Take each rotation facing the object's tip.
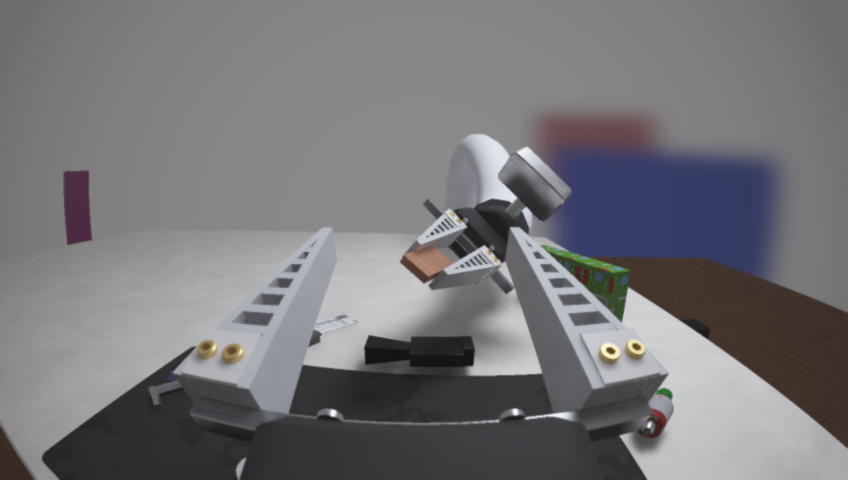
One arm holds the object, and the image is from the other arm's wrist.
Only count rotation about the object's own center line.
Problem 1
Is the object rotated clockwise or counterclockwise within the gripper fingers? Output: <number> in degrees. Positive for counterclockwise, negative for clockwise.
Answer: 9

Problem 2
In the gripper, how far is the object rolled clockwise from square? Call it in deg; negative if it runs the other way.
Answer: -9

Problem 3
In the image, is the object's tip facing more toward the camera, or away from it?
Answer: toward
